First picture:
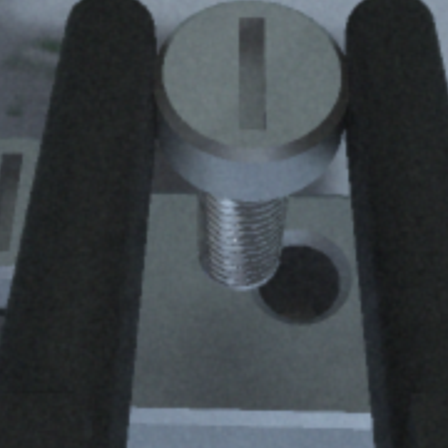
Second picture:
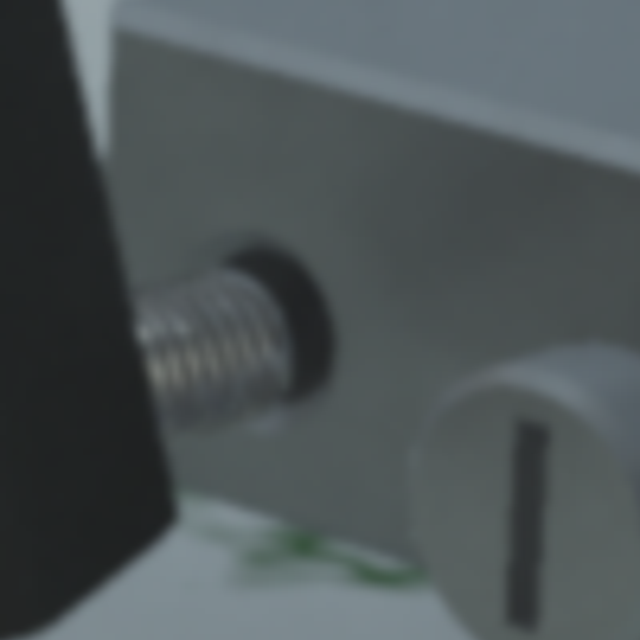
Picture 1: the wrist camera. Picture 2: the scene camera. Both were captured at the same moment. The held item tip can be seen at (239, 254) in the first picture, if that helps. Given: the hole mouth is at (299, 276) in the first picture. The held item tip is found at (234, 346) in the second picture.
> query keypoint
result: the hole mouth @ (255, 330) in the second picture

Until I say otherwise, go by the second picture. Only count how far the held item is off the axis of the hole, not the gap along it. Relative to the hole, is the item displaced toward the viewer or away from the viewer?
Toward the viewer
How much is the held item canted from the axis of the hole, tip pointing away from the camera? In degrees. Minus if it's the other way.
-1
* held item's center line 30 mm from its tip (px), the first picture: (249, 114)
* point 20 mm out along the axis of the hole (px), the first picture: (306, 193)
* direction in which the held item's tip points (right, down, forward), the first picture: [-0.04, 0.61, 0.79]
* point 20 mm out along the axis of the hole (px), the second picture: (41, 389)
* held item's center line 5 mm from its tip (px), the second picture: (178, 359)
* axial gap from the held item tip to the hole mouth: 11.1 mm
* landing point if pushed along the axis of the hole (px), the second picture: (352, 313)
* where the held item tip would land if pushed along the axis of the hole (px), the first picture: (238, 297)
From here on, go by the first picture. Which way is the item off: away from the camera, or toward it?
toward
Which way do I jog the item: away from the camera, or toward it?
away
